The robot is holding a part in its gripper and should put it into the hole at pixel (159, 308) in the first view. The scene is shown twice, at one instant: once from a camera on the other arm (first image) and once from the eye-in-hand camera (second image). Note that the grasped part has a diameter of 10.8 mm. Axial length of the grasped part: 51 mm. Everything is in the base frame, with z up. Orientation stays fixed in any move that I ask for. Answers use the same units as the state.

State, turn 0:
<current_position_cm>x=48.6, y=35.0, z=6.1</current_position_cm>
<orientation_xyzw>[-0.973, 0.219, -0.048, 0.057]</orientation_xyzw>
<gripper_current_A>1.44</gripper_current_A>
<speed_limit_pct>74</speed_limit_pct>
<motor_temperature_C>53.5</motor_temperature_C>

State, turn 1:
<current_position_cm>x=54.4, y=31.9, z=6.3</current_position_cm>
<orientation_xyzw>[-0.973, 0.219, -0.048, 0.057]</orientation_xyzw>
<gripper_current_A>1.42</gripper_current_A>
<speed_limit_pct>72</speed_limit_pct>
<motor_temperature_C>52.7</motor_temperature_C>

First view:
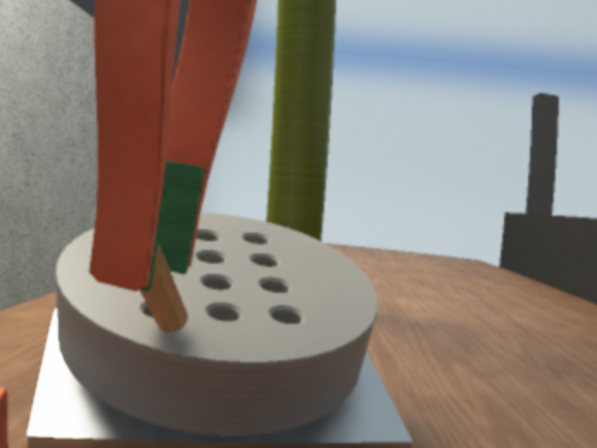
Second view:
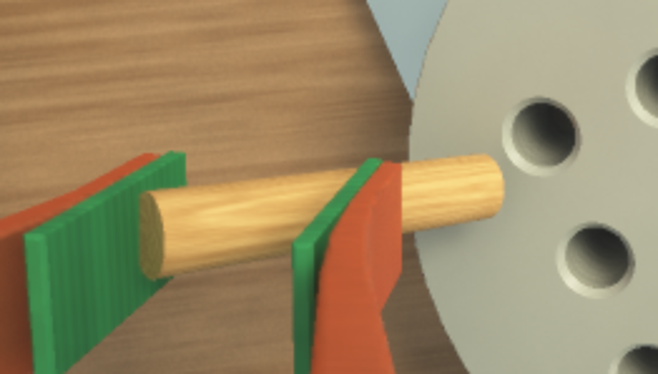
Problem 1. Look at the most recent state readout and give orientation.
[-0.973, 0.219, -0.048, 0.057]
